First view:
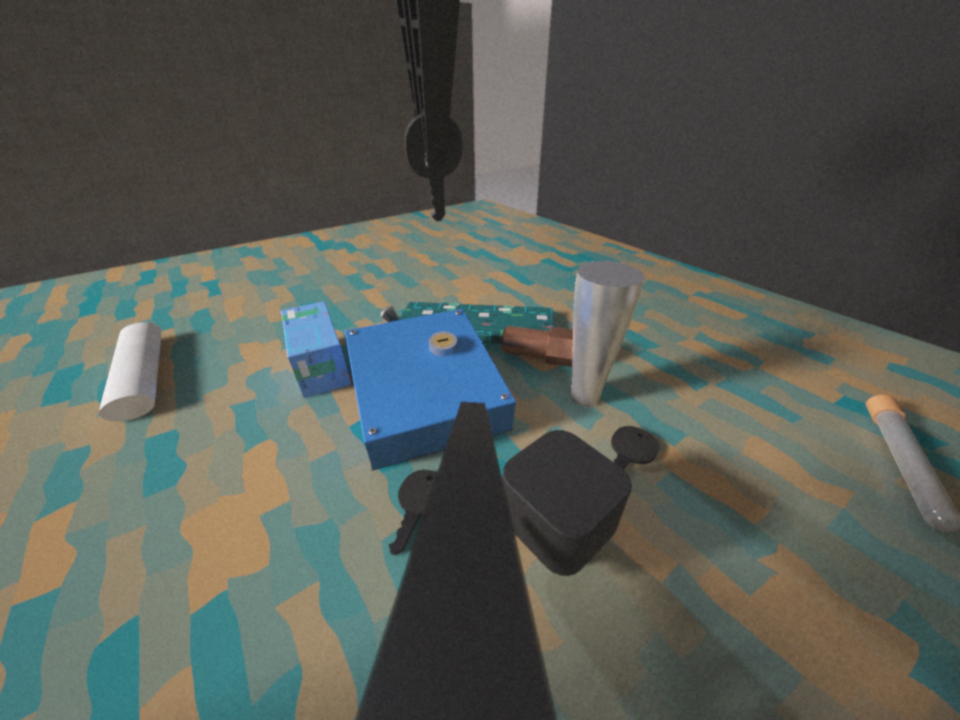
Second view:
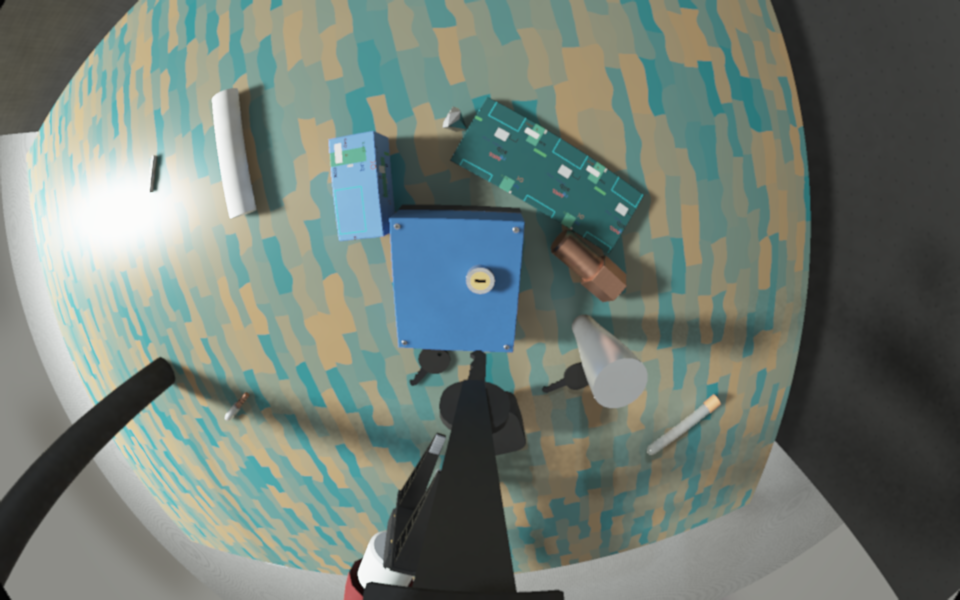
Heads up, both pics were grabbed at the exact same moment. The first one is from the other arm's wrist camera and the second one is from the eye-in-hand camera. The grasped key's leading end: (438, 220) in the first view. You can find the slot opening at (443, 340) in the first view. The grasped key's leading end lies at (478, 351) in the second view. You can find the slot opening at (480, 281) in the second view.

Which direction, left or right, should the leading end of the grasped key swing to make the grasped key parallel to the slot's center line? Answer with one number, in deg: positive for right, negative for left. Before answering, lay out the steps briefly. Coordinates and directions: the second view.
Leading end at (478, 351)
10 mm back along its center line: (477, 365)
If it were straight, that would be at (478, 364)
The difference has a component of 0.5 px left
At about 2.28 px/mm, that's 0.5 / 2.28 = 0.2 mm
Its rear end leans asin(0.2 / 10) = 1° that way, so its leading end points right
Answer: -1
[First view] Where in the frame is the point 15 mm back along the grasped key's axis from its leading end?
(436, 191)
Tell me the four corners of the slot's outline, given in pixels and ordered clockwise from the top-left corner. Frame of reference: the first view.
(437, 340), (447, 338), (449, 340), (438, 342)
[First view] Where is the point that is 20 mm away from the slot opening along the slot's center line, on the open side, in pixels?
(441, 316)
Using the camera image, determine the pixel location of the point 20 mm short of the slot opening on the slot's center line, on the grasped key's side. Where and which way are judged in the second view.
(479, 293)
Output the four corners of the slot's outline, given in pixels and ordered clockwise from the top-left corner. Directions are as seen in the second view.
(474, 279), (486, 279), (485, 283), (474, 282)
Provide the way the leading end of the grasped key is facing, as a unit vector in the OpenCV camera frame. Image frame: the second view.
[0.03, -0.46, 0.89]
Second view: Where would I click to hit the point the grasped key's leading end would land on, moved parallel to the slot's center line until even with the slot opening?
(480, 281)
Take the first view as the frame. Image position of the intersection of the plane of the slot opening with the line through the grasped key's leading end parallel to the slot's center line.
(443, 340)
